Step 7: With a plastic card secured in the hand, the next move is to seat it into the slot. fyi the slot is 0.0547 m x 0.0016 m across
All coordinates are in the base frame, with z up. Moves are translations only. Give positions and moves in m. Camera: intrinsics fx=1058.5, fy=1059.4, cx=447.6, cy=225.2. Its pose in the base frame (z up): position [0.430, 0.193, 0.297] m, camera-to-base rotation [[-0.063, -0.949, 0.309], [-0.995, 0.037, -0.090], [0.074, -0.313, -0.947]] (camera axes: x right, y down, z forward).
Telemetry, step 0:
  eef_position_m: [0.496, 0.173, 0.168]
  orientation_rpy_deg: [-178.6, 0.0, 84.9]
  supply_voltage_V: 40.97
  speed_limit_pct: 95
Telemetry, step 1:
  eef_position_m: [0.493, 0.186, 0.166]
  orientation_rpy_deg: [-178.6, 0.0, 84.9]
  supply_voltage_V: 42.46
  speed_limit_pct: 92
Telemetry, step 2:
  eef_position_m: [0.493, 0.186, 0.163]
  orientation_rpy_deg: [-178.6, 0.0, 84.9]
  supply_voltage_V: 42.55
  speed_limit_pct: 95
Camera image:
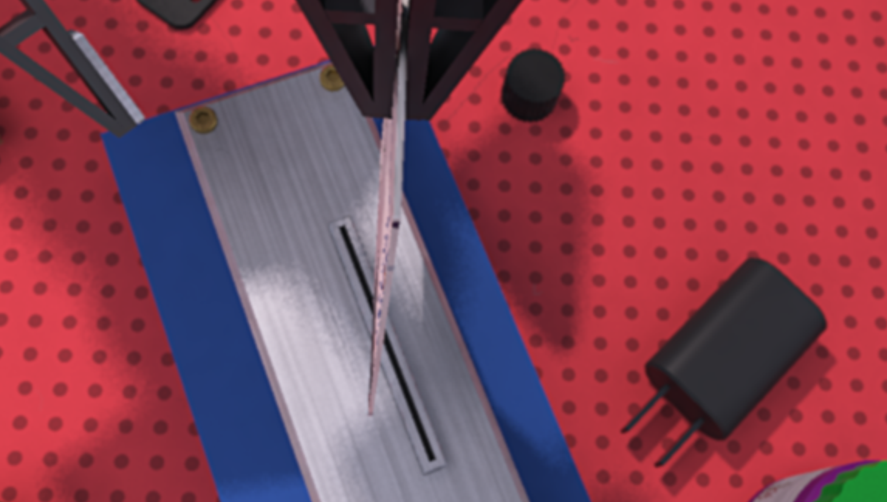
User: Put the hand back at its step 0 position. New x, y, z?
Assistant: [0.496, 0.173, 0.168]

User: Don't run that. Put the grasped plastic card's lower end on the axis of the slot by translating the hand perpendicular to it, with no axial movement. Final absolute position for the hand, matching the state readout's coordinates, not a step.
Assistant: [0.486, 0.184, 0.163]

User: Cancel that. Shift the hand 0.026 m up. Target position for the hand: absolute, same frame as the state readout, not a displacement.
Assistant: [0.493, 0.186, 0.189]
